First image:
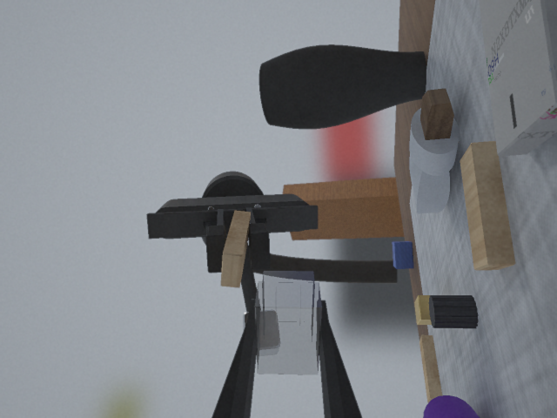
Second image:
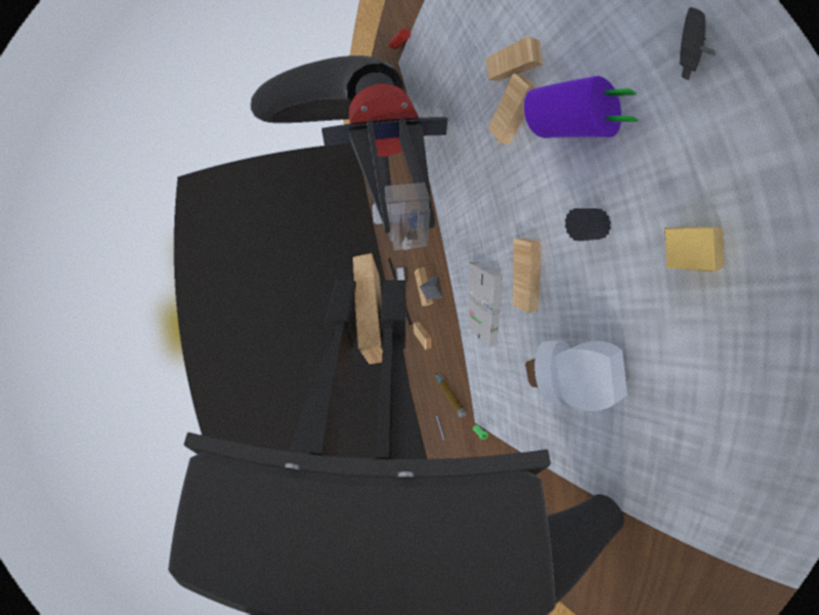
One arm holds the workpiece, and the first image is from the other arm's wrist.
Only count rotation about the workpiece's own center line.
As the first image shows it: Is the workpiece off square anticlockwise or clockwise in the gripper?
Clockwise

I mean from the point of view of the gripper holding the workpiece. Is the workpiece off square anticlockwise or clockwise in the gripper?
Anticlockwise

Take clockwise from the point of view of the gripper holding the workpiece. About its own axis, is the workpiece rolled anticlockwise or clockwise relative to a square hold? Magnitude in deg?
Anticlockwise, 6°
